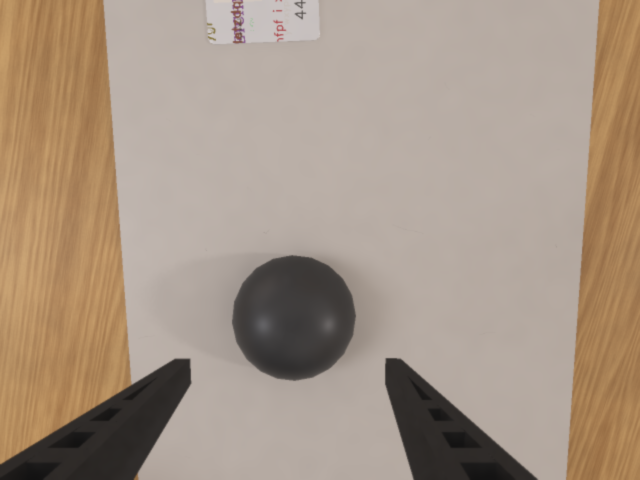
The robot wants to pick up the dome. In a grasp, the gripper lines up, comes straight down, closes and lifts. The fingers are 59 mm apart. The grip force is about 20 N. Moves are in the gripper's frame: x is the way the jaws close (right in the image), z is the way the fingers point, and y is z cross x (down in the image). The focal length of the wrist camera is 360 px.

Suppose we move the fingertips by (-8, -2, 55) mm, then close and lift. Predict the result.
It slips out of the fingers as they lift.

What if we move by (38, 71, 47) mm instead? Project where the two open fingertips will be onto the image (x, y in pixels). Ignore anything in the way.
(317, 470) and (447, 470)

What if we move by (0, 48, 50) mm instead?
(234, 419) and (363, 419)
